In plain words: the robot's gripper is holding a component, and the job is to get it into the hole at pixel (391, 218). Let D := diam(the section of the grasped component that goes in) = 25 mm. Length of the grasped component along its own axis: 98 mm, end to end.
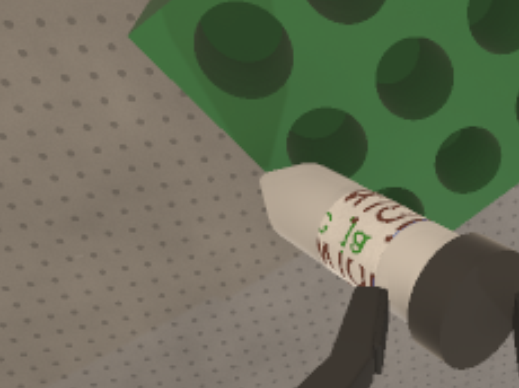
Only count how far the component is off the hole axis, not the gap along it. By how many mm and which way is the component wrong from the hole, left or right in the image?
36.4 mm left
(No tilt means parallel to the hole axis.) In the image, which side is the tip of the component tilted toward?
Left
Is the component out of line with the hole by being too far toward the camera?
Yes
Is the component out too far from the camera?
No
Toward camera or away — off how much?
29.5 mm toward the camera.
